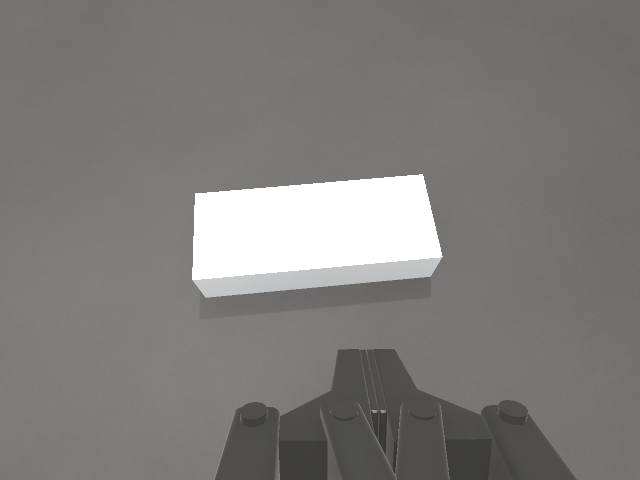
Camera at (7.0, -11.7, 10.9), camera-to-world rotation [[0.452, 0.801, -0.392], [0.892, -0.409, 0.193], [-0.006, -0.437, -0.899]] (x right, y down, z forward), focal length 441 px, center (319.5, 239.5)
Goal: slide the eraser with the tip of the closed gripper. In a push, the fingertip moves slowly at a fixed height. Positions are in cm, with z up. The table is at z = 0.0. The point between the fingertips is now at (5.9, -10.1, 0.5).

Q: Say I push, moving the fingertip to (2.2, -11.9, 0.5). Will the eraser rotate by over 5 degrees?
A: Yes
